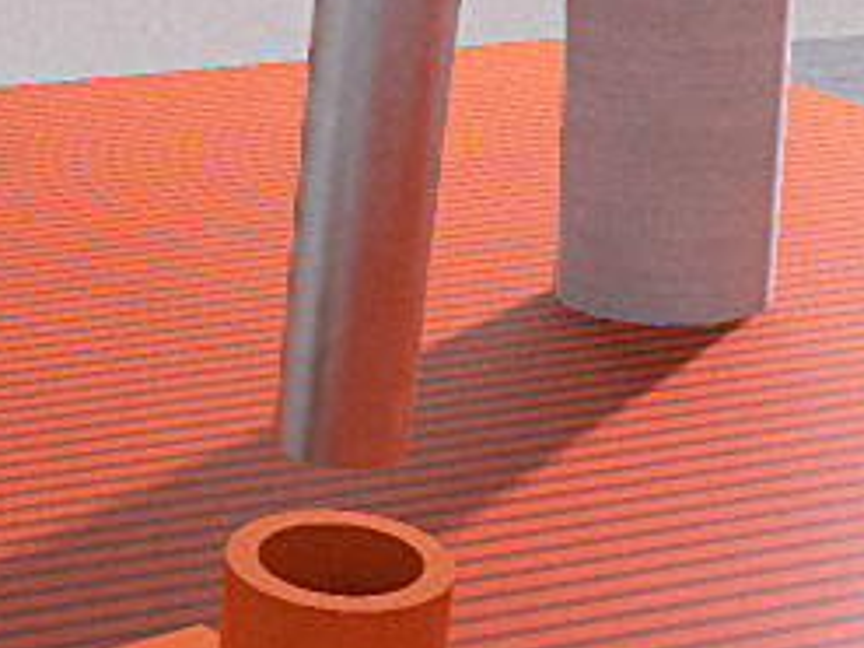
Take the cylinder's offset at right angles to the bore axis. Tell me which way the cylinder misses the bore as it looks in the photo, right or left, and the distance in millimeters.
Left, 1.3 millimeters
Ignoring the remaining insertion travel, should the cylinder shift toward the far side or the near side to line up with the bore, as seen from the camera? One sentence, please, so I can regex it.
It should shift toward the near side.
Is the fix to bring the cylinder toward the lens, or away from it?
Toward the lens, 4.6 mm.
